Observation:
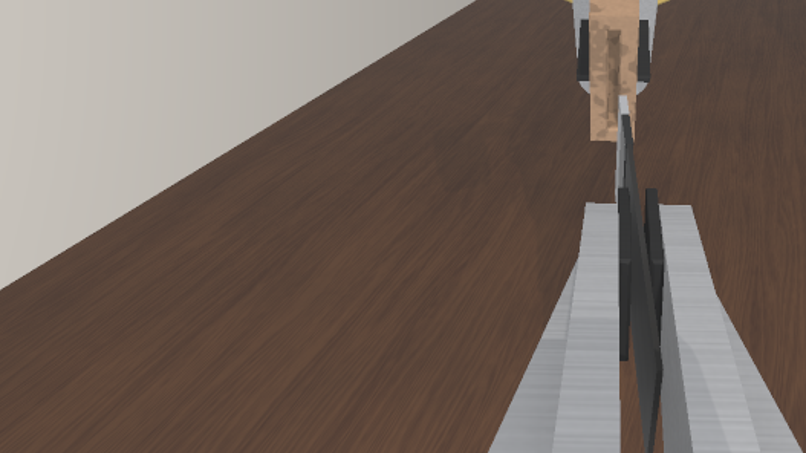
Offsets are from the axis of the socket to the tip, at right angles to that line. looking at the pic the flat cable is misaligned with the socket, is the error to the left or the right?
to the right
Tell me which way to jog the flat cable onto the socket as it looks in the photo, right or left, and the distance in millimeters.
Left, 1.3 millimeters
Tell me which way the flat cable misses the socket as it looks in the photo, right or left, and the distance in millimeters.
Right, 1.3 millimeters
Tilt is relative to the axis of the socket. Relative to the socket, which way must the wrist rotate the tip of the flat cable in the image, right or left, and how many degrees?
Right, 5 degrees
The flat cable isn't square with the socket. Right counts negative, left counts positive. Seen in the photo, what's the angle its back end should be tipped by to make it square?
5°
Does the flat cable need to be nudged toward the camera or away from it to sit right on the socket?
Toward it
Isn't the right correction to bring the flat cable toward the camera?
Yes
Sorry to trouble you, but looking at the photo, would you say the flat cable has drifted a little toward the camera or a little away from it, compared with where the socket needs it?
away
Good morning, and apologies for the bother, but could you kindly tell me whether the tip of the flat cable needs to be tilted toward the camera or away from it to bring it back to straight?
Toward
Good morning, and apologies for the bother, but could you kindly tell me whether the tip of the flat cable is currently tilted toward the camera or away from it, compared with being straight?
Away
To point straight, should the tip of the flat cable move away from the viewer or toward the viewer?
toward
